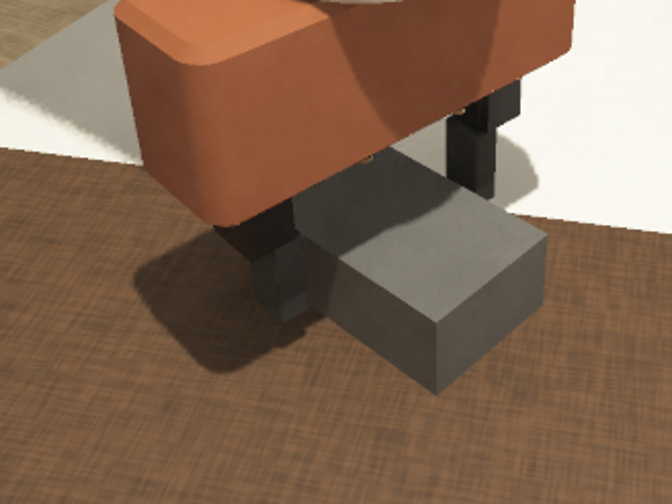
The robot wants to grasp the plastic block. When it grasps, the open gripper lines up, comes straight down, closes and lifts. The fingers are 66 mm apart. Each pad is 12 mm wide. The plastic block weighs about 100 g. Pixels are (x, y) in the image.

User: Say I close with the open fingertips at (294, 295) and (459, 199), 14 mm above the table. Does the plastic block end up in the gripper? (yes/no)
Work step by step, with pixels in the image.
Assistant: Way in: clear.
The fingers overlap it by 15 mm from their tips.
Width at the pads: 49 mm
Once gripped, the pads press on it about 5° from head-on.
Weight: about 100 g
Center of mass: (392, 249), 5 mm horizontally from the middle of where it's gripped
The pads can hold that.
Answer: yes
